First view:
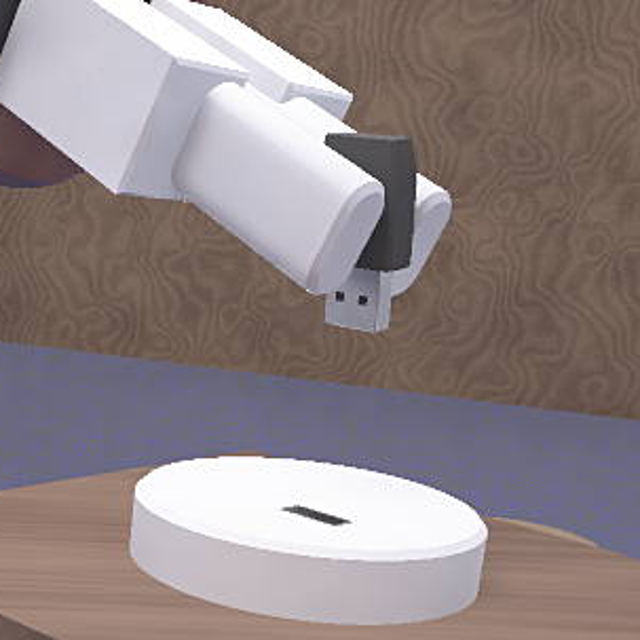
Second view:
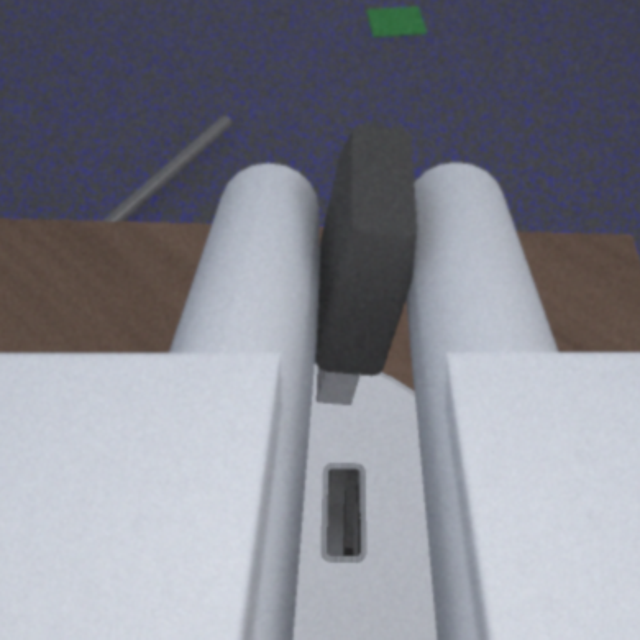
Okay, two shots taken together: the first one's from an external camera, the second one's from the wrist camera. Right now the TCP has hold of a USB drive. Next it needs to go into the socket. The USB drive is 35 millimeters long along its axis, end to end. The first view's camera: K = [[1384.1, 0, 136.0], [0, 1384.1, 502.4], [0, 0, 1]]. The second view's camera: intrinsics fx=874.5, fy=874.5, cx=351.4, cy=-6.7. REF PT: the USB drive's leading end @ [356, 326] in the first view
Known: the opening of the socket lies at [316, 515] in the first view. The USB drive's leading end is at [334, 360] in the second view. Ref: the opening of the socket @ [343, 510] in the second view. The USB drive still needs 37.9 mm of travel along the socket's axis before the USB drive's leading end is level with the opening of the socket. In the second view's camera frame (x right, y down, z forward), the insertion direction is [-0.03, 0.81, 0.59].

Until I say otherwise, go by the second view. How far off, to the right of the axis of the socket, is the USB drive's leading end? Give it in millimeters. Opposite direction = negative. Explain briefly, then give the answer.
Tip at [334, 360], socket at [343, 510]
Gap along the axis ≈ 37.9 mm
Pushed straight in, it lands at [329, 496]
Its miss has a component of 15.4 px to the left
Scale that way ≈ 6.47 px/mm
Offset = 15.4 / 6.47 = 2.4 mm
Answer: -2.4
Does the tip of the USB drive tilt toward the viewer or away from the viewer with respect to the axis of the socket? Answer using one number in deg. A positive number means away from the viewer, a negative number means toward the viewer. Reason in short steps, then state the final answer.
If it were straight, the USB drive would be seen about 31° from end-on
It's seen about 32° from end-on
Its rear end leans 32 - 31 = 1° away from the viewer, so its tip points toward the viewer
Answer: -1
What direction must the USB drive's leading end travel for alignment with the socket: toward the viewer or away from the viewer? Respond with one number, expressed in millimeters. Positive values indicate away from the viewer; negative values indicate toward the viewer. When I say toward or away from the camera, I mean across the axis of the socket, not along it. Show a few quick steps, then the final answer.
The second view: tip at [334, 360], socket at [343, 510]
The first view: tip at [356, 326], socket at [316, 515]
Let g be the gap along the axis, d the offset away from the second view's camera, and s the offset to the right in the second view
s ≈ -2.4 mm
In the second view it looks 16.7 mm out along the axis: 0.39 g + 0.92 d + 0.02 s = 16.7
In the first view it looks 36.9 mm out along the axis: 0.97 g - 0.15 d - 0.21 s = 36.9
Solving: g = 37.9 mm, d = 2.2 mm
Answer: -2.2
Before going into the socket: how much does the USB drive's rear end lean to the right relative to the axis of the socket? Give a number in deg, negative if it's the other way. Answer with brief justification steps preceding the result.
Tip at [334, 360]
30 mm back along its center line: [374, 209]
If it were straight, that would be at [340, 207]
The difference has a component of 34.1 px to the right
At about 9.11 px/mm, that's 34.1 / 9.11 = 3.7 mm
Its rear end leans asin(3.7 / 30) = 7° that way, so its tip points to the left
Answer: 7
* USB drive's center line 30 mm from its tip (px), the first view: [366, 165]
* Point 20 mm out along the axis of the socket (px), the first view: [328, 416]
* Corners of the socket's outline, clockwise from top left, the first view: [283, 509], [298, 506], [349, 521], [334, 525]
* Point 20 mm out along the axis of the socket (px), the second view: [348, 445]
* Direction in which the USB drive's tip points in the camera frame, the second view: [-0.16, 0.80, 0.58]
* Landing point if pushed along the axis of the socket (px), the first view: [331, 516]
